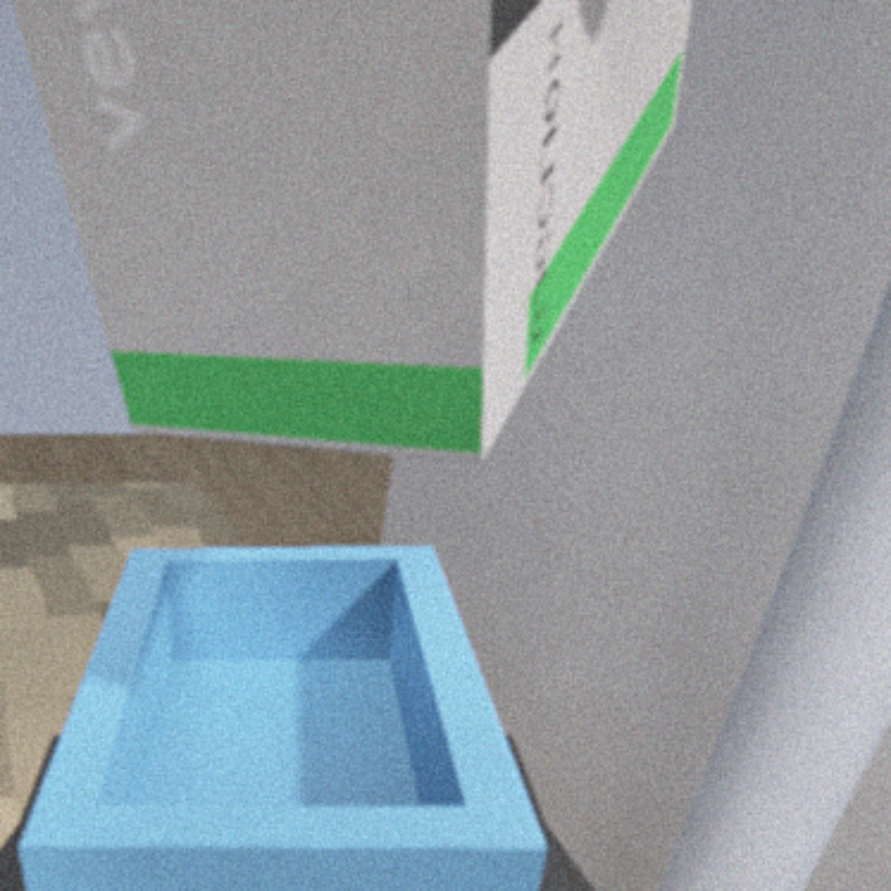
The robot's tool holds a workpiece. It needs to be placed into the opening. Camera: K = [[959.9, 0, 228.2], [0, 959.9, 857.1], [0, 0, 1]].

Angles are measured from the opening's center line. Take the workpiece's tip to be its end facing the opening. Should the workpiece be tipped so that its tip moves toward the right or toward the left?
Its tip should move toward the left.
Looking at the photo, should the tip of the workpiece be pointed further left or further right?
It should be pointed further left.
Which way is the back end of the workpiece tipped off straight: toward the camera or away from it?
The back end is tipped toward the camera.
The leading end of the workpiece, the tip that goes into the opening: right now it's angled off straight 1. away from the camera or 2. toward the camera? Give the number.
1
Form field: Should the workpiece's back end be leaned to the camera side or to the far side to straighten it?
The back end should be leaned 17° to the far side.
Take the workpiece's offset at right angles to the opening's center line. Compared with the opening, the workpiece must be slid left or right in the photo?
Left
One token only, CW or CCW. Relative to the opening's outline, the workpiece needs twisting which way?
CCW
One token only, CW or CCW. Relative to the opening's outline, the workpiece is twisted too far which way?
CW
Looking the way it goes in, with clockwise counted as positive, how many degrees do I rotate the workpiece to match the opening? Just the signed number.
-26
